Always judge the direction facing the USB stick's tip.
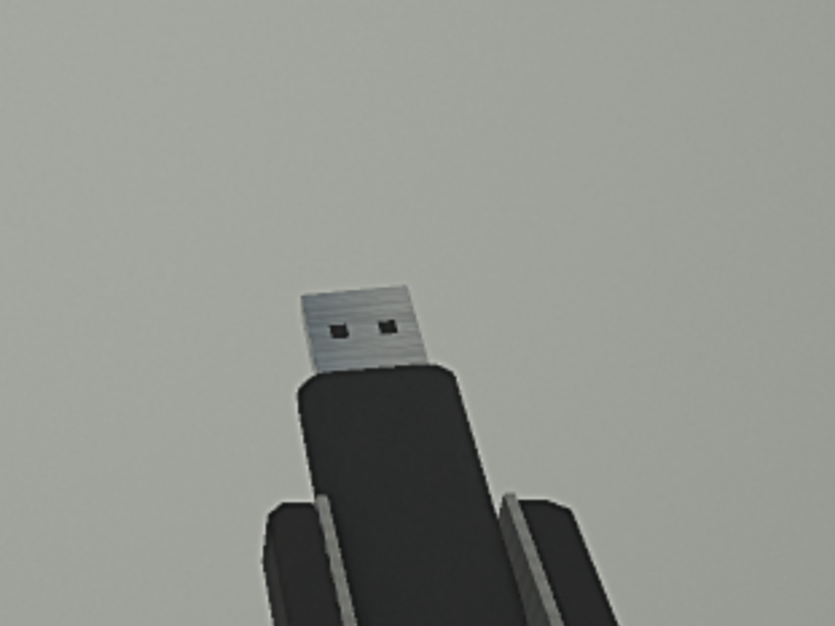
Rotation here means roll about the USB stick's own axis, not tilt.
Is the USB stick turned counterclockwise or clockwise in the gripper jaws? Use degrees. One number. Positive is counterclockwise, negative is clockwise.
-7
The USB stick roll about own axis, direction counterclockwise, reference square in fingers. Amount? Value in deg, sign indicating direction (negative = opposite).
-7
